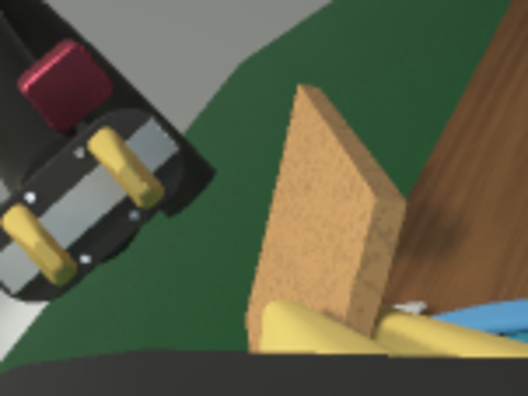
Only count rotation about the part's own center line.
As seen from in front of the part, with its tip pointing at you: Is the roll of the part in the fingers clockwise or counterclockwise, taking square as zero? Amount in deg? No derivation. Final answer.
8 degrees counterclockwise
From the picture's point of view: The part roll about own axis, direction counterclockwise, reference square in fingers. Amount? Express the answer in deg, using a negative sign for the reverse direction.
-8
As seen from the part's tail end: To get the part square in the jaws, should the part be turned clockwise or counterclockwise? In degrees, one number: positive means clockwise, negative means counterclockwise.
-8
